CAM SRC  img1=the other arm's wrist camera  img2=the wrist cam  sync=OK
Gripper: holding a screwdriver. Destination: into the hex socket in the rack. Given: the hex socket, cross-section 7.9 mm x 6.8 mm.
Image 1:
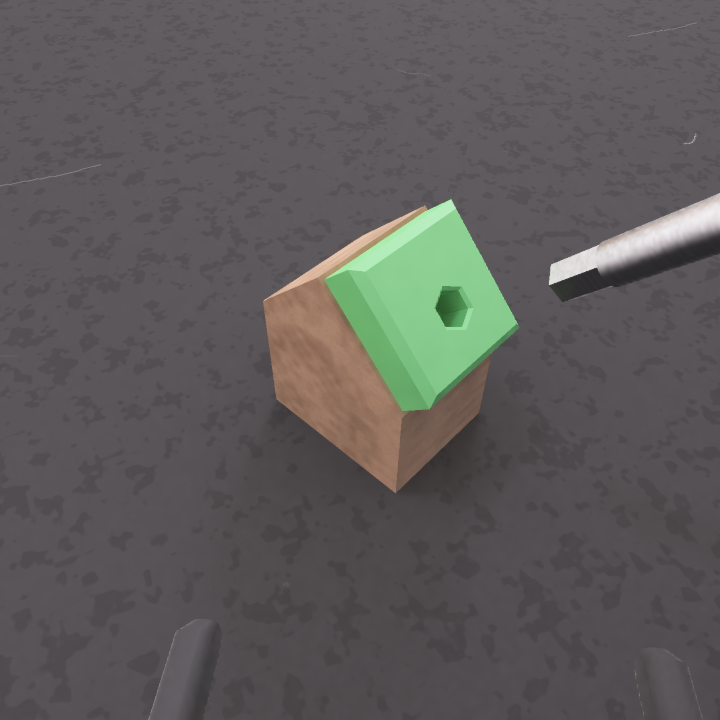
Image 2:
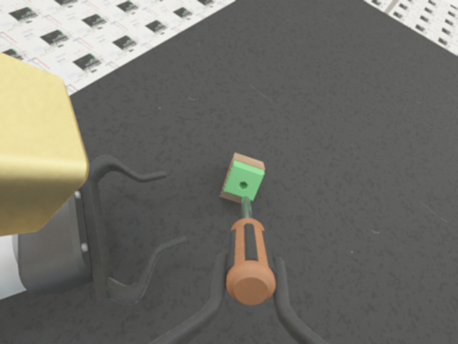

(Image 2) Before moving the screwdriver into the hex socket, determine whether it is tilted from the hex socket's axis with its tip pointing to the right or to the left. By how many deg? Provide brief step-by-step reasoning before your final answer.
Tip at [245, 199]
50 mm back along its center line: [247, 236]
If it were straight, that would be at [245, 242]
The difference has a component of 2.3 px to the right
At about 1.85 px/mm, that's 2.3 / 1.85 = 1.2 mm
Its back end leans asin(1.2 / 50) = 1° that way, so its tip points to the left
Answer: left, 1°

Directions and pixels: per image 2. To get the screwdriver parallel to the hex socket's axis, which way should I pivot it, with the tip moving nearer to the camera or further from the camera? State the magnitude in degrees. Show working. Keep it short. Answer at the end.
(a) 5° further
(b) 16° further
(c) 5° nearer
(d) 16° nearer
Tip at [245, 199]
50 mm back along its center line: [247, 236]
If it were straight, that would be at [245, 242]
The difference has a component of 6.4 px nearer to the camera
At about 1.51 px/mm, that's 6.4 / 1.51 = 4.2 mm
Its back end leans asin(4.2 / 50) = 5° that way, so its tip points further from the camera
Answer: c

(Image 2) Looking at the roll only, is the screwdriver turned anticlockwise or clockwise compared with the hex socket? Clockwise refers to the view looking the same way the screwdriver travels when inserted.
anticlockwise

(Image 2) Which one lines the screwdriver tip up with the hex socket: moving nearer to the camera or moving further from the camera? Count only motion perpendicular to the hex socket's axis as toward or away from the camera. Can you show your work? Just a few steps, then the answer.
Image 2: tip at [245, 199], hex socket at [243, 185]
Image 1: tip at [562, 282], hex socket at [454, 308]
Let g be the gap along the axis, d the offset away from image 2's camera, and s the offset to the right in image 2
s ≈ 2.3 mm
In image 2 it looks 11.0 mm out along the axis: 0.4 g + 0.92 d - 0.01 s = 11.0
In image 1 it looks 17.3 mm out along the axis: 0.66 g + 0.46 d + 0.59 s = 17.3
Solving: g = 22.7 mm, d = 2.1 mm
Answer: nearer
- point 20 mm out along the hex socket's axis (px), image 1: [535, 287]
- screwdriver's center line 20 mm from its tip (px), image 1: [673, 241]
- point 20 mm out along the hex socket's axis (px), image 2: [242, 195]
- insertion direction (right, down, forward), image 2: [0.07, -0.35, 0.93]
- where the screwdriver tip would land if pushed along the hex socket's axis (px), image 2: [245, 188]
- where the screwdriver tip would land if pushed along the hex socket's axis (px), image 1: [467, 306]

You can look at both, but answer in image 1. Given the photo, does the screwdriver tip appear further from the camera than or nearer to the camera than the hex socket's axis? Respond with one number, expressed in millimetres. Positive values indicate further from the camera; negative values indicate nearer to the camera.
3.1
